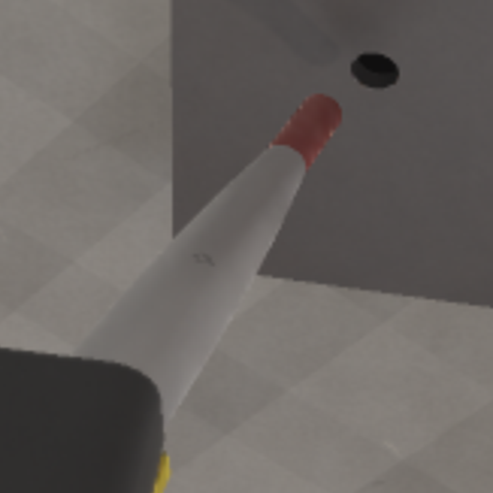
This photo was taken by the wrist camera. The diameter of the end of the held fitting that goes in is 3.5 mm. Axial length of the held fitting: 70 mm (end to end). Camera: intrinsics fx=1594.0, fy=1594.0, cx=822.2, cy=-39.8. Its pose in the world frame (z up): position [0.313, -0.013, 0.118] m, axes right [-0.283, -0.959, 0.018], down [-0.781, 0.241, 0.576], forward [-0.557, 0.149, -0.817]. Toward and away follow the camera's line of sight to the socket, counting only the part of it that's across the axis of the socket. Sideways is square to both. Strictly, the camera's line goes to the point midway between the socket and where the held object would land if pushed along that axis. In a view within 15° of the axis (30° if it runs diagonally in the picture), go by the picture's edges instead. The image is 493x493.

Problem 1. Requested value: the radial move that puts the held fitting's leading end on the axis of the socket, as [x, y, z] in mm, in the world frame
[-1.3, -2.8, 0.0]
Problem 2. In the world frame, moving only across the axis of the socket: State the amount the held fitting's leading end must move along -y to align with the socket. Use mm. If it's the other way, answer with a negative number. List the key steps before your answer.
Move right ≈ 3.0 mm, along [-0.65, -0.76, 0.00]
Move to the far side ≈ -0.8 mm, along [-0.76, 0.65, 0.00]
y: 3.0 × -0.76 + -0.8 × 0.65 = -2.8 mm
=> 2.8
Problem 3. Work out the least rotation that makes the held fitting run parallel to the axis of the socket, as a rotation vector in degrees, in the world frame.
[2, -12, 0]
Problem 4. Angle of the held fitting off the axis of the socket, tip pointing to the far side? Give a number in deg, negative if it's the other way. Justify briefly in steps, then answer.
Tip at (322, 111)
30 mm back along its center line: (155, 339)
If it were straight, that would be at (216, 402)
The difference has a component of 37.7 px to the near side
At about 9.75 px/mm, that's 37.7 / 9.75 = 3.9 mm
Its rear end leans asin(3.9 / 30) = 7° that way, so its tip points to the far side
=> 7
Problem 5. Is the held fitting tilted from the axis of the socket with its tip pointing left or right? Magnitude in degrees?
Right, 10 degrees
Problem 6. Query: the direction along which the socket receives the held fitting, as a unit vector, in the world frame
[0.00, 0.00, -1.00]
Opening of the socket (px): (375, 71)
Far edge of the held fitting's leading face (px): (316, 127)
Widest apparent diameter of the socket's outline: 48 px
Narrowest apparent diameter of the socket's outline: 35 px
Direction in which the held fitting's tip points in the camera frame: [0.08, -0.41, 0.91]
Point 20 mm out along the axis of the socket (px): (319, 239)
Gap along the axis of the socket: 5.7 mm
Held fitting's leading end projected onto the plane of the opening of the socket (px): (338, 68)
